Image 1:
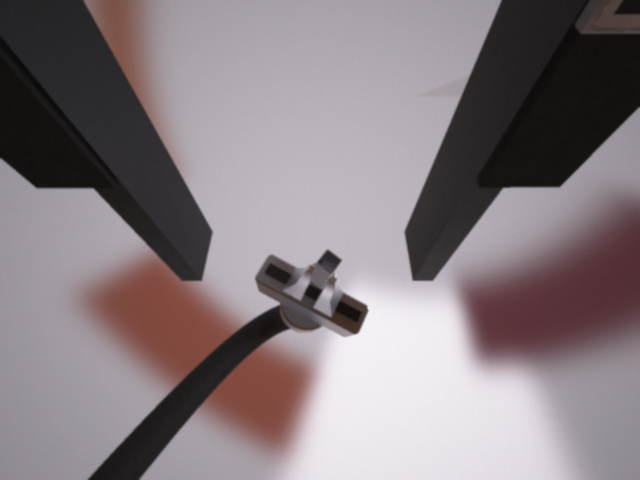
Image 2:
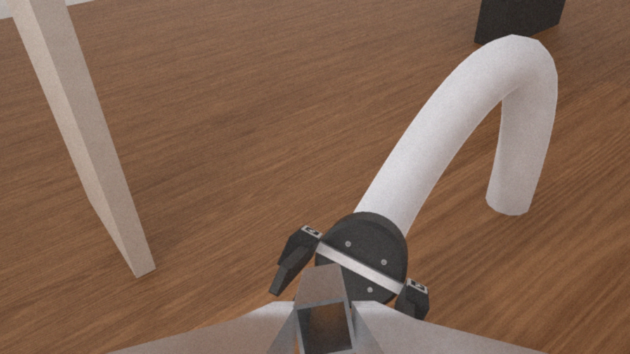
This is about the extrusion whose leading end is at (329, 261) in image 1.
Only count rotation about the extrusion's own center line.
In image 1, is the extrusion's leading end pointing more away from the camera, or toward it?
toward
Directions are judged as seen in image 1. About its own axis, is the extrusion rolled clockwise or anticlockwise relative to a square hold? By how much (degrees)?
clockwise, 10°
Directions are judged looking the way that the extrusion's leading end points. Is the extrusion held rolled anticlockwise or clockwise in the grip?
anticlockwise
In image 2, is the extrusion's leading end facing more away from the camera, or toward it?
away
